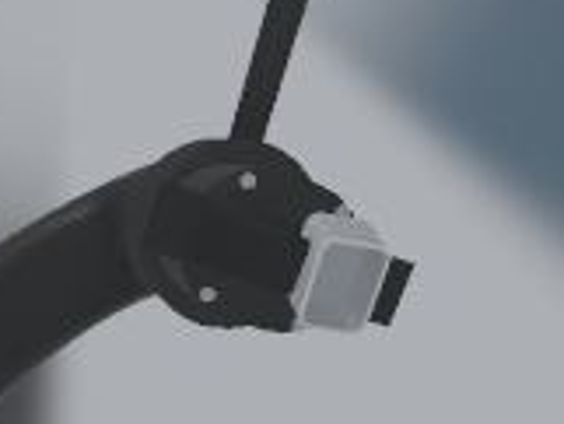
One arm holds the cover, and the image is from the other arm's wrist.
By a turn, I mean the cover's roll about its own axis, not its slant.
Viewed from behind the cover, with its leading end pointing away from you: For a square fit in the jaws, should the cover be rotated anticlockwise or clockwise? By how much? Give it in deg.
8° anticlockwise
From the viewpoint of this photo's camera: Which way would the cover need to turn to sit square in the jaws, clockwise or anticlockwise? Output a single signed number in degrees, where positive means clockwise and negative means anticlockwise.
8
